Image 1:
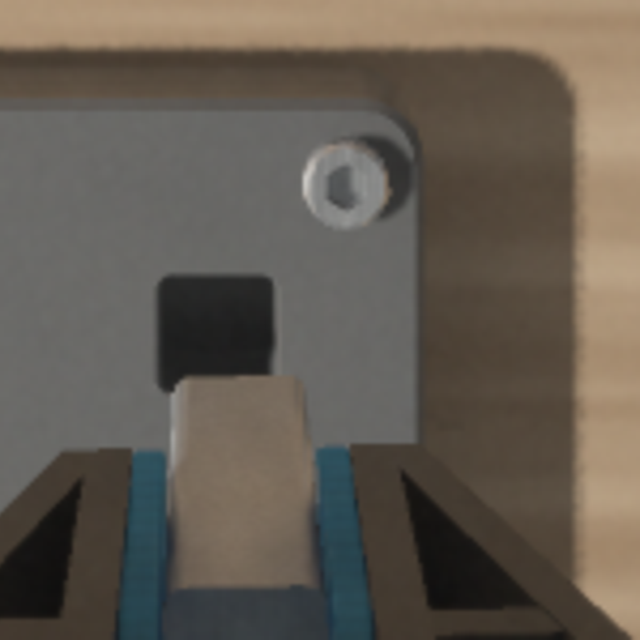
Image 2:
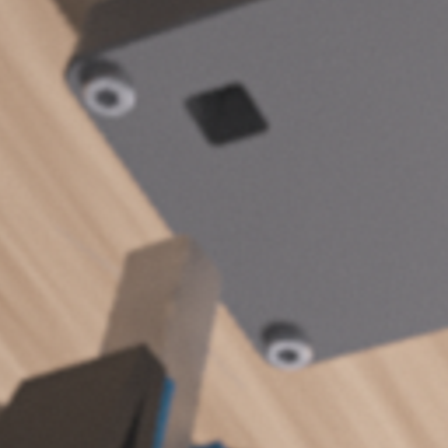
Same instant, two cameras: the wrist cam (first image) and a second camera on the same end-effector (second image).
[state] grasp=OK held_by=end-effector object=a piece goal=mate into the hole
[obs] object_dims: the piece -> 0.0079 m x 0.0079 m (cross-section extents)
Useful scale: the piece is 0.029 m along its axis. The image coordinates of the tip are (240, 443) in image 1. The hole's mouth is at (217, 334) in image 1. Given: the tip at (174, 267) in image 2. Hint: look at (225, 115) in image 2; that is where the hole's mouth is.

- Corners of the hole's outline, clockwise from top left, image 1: (158, 275), (277, 275), (277, 394), (158, 394)
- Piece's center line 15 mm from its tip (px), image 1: (243, 547)
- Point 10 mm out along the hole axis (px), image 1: (217, 386)
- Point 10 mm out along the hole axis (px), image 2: (211, 179)
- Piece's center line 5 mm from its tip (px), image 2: (164, 308)
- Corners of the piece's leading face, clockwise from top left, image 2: (121, 252), (188, 231), (227, 282), (160, 302)
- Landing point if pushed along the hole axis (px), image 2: (211, 109)
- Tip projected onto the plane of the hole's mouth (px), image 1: (237, 318)
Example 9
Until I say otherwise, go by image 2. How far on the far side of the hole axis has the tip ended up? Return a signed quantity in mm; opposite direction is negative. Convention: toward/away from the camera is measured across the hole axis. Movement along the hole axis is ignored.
-0.4
